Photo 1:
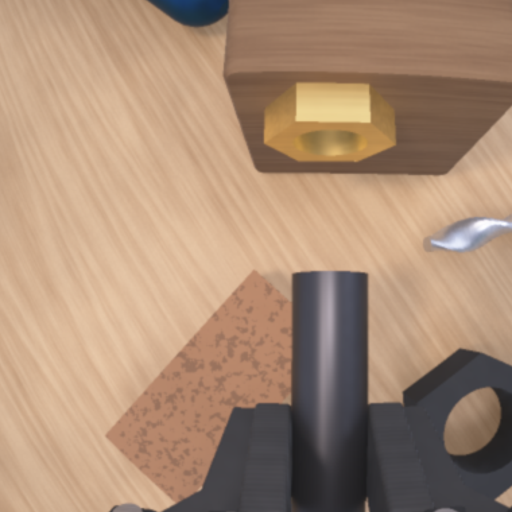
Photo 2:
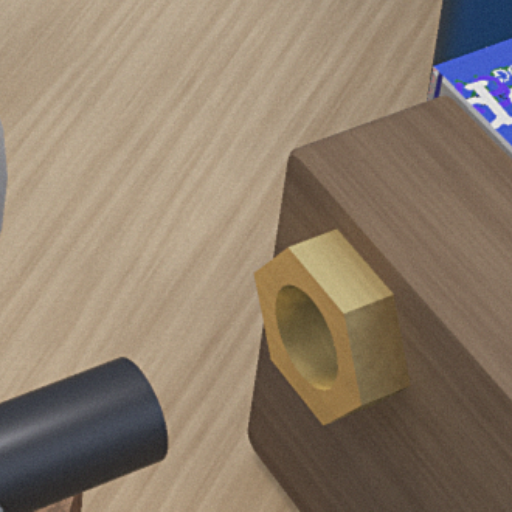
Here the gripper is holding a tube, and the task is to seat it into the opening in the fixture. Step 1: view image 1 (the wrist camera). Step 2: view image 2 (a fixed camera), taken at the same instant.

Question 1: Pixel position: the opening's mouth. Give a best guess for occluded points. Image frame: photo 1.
[330, 143]
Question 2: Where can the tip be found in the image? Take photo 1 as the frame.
[330, 274]
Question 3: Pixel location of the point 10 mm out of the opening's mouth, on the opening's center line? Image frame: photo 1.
[330, 190]
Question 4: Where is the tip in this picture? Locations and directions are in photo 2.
[139, 409]
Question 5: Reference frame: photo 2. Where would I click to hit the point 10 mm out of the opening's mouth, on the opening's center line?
[244, 361]
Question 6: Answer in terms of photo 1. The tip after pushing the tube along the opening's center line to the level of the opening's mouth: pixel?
[329, 146]
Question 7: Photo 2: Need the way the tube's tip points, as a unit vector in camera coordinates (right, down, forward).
[0.91, -0.30, 0.29]
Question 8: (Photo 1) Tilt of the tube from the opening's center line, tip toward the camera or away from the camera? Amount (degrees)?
0 degrees
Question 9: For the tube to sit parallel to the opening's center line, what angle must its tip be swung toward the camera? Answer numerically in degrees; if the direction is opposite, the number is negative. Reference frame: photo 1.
0
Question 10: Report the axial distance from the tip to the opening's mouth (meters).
0.0267 m
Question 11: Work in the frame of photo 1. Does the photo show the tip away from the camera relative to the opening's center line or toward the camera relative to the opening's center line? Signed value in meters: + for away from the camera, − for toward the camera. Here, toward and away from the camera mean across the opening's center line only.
0.0017
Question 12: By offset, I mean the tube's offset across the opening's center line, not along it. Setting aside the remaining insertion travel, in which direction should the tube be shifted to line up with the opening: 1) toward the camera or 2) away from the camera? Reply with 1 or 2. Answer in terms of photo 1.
1
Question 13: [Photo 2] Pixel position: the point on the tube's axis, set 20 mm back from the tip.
[11, 459]
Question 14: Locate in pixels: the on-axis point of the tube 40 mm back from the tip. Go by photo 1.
[329, 470]
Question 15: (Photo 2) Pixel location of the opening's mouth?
[306, 337]
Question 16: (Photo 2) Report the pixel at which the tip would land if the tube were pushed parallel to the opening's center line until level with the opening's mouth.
[304, 345]
